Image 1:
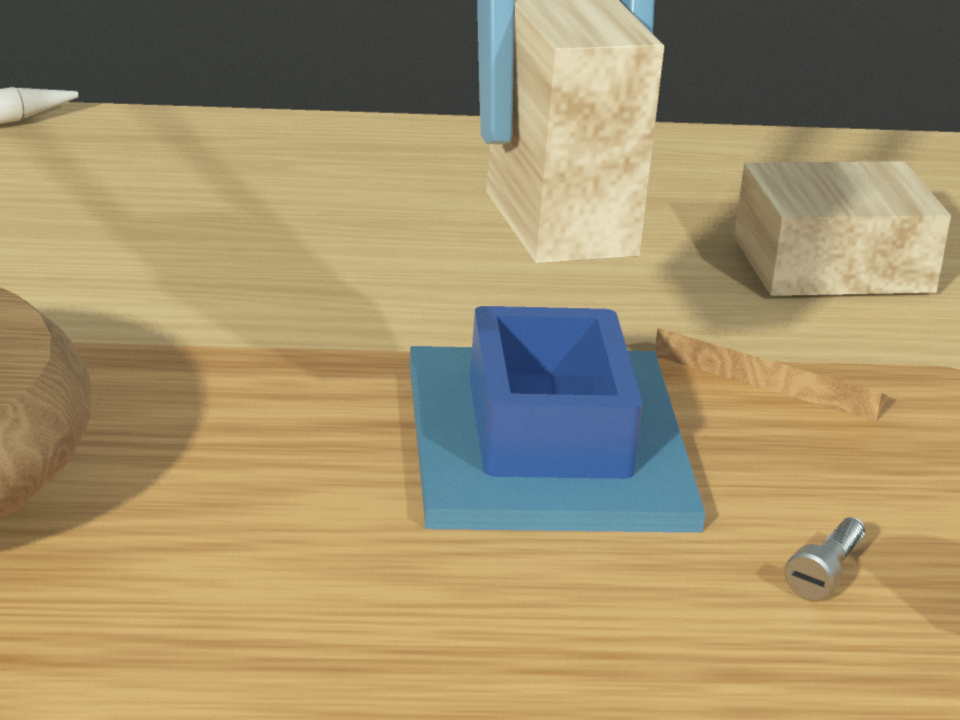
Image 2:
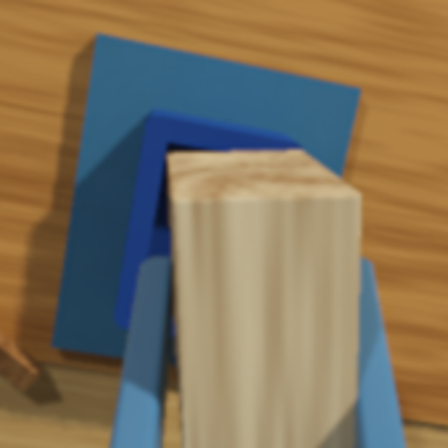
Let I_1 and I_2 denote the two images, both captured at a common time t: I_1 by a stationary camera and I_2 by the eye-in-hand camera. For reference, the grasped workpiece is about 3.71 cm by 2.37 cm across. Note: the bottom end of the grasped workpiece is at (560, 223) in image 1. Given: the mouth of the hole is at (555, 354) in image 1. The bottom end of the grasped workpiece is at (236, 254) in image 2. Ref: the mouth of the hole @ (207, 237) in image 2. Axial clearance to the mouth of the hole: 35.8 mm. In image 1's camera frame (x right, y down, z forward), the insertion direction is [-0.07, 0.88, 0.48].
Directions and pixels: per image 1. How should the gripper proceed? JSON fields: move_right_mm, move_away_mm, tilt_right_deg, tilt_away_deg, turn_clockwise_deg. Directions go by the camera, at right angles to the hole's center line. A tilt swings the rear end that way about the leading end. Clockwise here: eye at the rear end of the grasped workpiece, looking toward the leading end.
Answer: {"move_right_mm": 1.6, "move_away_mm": 5.3, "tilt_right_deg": 0, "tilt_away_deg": 0, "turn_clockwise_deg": 12}
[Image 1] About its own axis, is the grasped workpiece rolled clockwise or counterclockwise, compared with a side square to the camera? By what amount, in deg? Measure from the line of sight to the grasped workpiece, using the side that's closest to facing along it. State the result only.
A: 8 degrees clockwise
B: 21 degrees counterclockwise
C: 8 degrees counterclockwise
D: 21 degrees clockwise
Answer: B
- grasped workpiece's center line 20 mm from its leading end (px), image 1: (568, 141)
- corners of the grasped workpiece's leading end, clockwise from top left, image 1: (486, 192), (584, 187), (639, 256), (535, 263)
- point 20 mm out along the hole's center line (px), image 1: (562, 277)
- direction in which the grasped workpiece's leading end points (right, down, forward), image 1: [-0.07, 0.88, 0.48]
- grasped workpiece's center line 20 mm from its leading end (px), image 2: (247, 282)
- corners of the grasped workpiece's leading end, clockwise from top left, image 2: (167, 153), (301, 150), (300, 347), (175, 352)
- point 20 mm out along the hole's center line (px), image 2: (213, 258)
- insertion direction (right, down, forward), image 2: [-0.12, -0.29, 0.95]
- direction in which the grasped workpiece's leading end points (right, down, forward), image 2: [-0.12, -0.29, 0.95]
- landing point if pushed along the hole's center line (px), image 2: (222, 217)
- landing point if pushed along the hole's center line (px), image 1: (547, 364)
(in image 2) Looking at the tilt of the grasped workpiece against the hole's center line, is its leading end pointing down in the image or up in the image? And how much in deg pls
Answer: 0 degrees
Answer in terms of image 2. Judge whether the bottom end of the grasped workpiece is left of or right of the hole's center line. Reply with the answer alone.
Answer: right
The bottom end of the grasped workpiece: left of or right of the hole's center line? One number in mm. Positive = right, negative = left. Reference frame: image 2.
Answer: 3.3
